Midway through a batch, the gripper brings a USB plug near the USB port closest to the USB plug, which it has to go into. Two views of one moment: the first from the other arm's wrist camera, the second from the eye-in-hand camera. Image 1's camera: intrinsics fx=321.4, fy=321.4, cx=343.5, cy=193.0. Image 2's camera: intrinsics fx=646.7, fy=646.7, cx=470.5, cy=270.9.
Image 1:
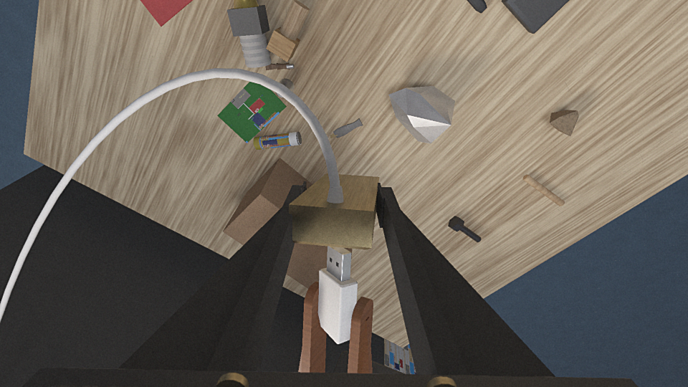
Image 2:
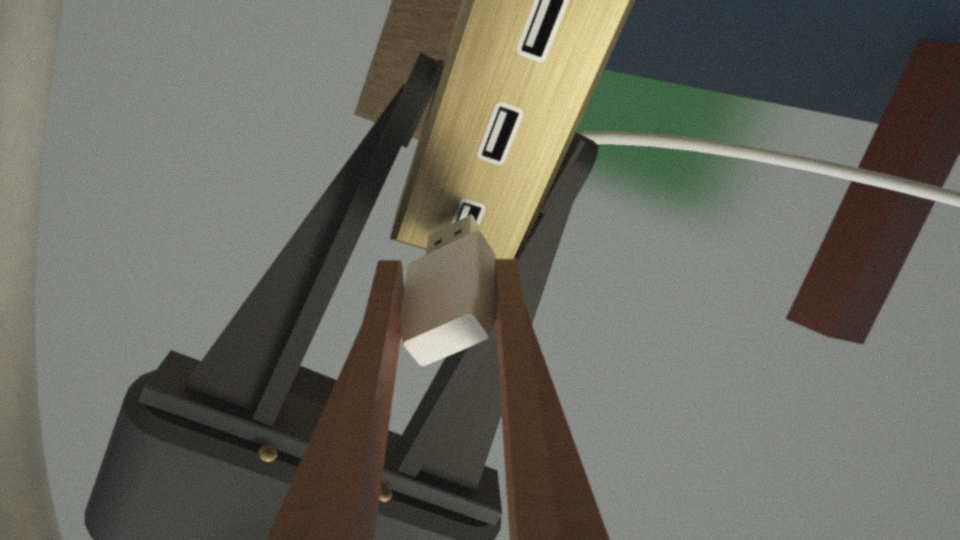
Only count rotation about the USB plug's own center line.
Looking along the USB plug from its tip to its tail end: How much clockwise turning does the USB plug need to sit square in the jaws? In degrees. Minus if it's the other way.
-29

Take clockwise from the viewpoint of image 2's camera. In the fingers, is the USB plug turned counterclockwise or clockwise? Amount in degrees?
counterclockwise, 29°

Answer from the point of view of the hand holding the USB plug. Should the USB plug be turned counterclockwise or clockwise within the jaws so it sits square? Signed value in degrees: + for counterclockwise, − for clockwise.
-29

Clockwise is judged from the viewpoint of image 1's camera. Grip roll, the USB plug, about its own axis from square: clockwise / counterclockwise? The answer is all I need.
clockwise
